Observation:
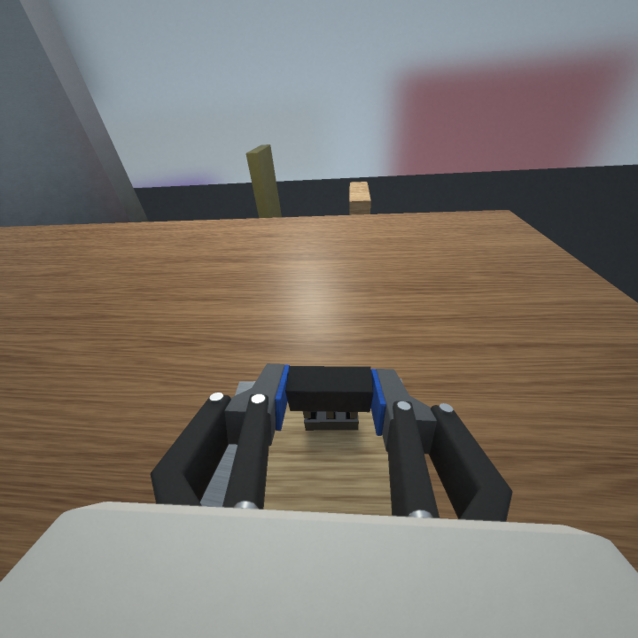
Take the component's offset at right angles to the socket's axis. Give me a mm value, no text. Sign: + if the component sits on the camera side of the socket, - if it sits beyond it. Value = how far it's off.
14.9

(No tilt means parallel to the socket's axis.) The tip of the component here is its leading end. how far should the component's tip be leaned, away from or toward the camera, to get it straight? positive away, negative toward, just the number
-6°

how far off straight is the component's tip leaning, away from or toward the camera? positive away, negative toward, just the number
+6°
